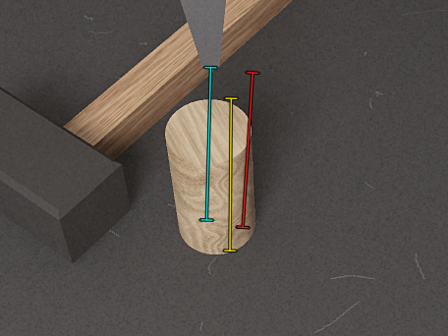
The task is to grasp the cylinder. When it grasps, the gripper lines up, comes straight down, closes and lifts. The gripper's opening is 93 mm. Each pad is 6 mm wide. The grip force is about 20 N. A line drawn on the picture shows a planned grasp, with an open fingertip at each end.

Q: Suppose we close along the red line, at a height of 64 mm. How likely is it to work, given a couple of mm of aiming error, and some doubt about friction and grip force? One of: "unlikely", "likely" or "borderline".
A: unlikely
